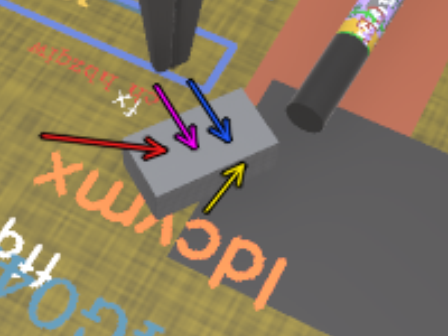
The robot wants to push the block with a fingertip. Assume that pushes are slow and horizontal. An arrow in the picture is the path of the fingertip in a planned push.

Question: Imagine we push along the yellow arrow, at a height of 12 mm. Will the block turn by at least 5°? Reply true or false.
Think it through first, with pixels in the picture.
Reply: The push goes from [206, 211] to [242, 165].
In the picture, it goes mostly up.
The center of mass is at [199, 153]. Projected to the push's height, it's at [199, 148].
The push's line passes right of the center of mass.
Pushing up, right of the center of mass, turns it counterclockwise.
Answer: true
